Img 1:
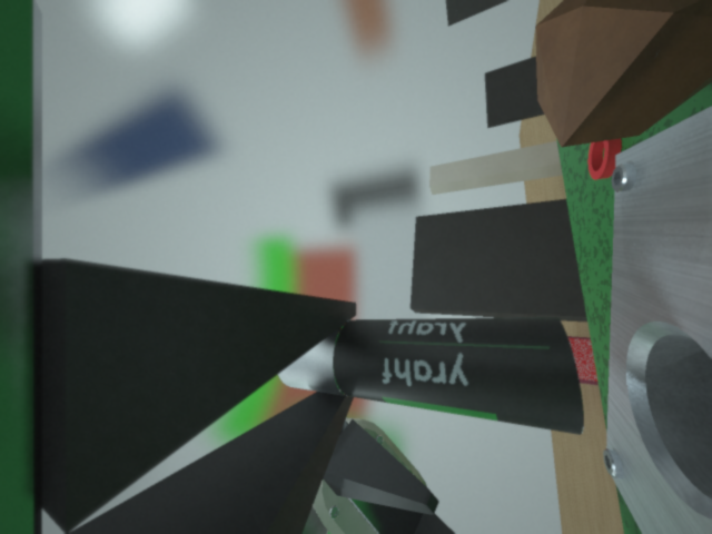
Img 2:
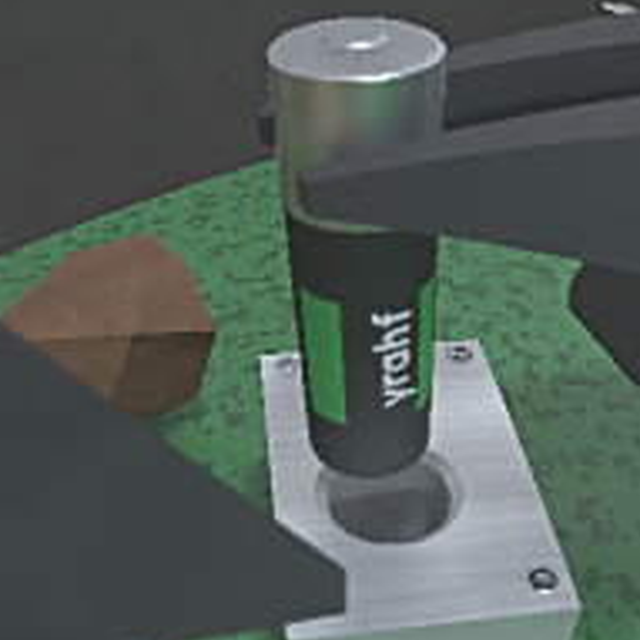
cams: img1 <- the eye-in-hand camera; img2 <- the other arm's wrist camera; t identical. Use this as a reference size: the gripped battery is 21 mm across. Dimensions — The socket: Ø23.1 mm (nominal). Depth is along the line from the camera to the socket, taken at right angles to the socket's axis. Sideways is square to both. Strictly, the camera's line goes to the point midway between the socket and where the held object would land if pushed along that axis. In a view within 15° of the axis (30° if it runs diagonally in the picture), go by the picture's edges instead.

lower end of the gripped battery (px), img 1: x=568, y=371
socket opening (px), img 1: x=670, y=406
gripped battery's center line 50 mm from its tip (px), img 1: x=350, y=356
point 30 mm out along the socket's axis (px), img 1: x=467, y=376
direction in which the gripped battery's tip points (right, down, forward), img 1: [0.86, -0.12, -0.50]
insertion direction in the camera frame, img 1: [0.90, -0.03, -0.44]
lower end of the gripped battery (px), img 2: x=369, y=433
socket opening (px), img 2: x=389, y=489
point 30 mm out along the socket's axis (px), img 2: x=395, y=356
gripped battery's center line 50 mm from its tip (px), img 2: x=360, y=181
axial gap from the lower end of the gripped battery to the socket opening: 12.1 mm
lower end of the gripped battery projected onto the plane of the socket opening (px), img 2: x=368, y=483
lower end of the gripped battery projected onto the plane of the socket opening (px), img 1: x=657, y=382
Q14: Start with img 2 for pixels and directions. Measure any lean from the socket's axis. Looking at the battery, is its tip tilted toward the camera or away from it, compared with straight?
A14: away
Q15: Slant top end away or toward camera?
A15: away
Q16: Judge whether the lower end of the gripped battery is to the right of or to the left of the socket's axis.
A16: left
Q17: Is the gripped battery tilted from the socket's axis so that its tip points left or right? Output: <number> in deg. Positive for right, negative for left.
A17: 1.8
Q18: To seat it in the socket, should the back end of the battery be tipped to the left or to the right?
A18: right
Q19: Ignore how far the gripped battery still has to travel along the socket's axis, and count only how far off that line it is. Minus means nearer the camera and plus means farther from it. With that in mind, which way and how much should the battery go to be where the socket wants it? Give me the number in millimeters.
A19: -1.4 mm
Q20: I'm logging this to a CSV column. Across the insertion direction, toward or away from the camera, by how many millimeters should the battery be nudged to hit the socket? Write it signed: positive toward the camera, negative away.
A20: 1.4
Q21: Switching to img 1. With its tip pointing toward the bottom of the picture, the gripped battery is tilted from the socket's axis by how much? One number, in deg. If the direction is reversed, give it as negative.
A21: -3.5
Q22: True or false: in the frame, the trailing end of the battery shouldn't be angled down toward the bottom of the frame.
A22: True
